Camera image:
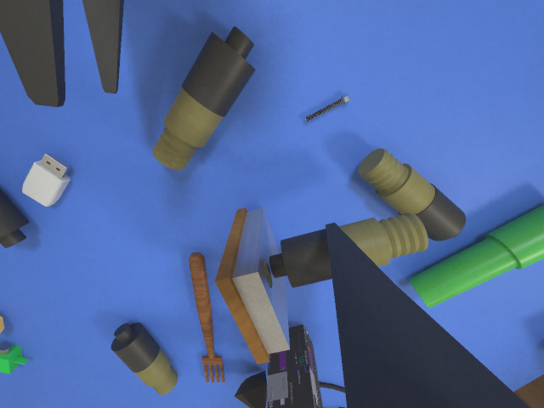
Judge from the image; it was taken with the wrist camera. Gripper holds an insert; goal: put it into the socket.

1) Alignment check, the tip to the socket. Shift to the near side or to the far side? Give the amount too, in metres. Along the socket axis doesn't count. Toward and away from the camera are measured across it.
Can't tell exactly from this view: somewhere between 0.0170 m to the near side and 0.0060 m to the near side. I'd look again from closer, or from another side.
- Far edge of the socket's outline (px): [270, 274]
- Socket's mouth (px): [268, 274]
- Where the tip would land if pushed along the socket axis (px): [269, 267]
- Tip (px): [272, 267]
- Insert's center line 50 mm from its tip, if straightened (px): [363, 244]
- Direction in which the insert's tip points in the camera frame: [-0.96, 0.27, 0.12]
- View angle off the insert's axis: 79°
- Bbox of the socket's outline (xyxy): [264, 262, 271, 287]
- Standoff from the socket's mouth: 0.0015 m
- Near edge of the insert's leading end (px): [270, 267]
